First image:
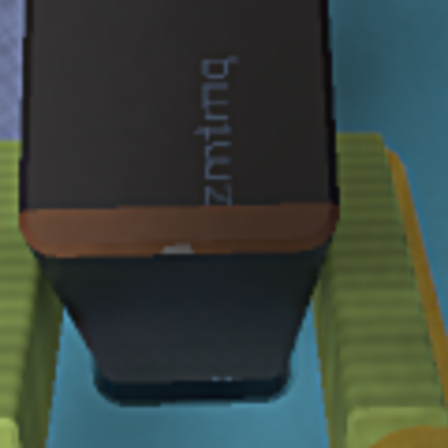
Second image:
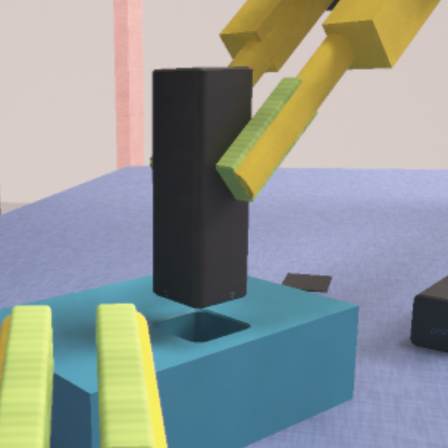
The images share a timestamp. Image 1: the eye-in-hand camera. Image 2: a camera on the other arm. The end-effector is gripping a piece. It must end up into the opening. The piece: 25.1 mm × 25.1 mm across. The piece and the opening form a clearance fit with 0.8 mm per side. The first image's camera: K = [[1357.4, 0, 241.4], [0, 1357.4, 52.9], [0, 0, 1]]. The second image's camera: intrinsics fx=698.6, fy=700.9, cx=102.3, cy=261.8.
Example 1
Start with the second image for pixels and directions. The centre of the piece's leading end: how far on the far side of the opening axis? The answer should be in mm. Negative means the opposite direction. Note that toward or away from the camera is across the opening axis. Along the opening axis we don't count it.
-0.1

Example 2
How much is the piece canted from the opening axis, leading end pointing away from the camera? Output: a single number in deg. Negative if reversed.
0.1
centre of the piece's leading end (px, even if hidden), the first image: (193, 285)
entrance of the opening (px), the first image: (193, 301)
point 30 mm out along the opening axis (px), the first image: (191, 255)
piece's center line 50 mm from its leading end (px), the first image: (185, 186)
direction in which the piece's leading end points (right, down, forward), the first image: [-0.02, 0.36, 0.93]
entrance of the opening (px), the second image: (199, 324)
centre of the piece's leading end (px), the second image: (199, 295)
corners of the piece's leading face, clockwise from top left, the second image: (152, 293), (200, 282), (247, 296), (197, 309)
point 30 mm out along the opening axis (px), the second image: (200, 242)
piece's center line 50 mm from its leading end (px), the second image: (200, 152)
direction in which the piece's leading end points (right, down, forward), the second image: [0.02, 0.97, 0.25]
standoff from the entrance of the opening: 11.0 mm
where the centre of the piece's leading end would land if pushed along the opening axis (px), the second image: (199, 324)
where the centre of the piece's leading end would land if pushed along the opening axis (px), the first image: (193, 301)

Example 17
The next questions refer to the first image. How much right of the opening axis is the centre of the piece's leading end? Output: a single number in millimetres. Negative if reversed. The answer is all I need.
0.0
